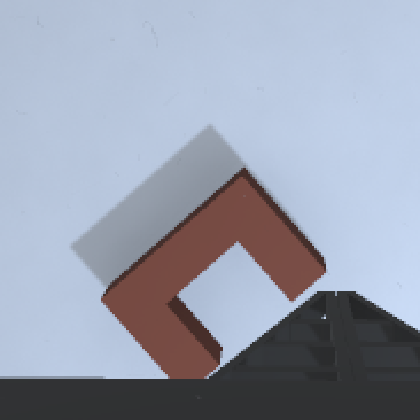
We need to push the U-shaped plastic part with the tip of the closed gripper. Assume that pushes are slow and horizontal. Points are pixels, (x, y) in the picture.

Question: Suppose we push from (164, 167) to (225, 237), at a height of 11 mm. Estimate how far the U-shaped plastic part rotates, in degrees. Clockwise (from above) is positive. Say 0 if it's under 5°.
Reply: 20
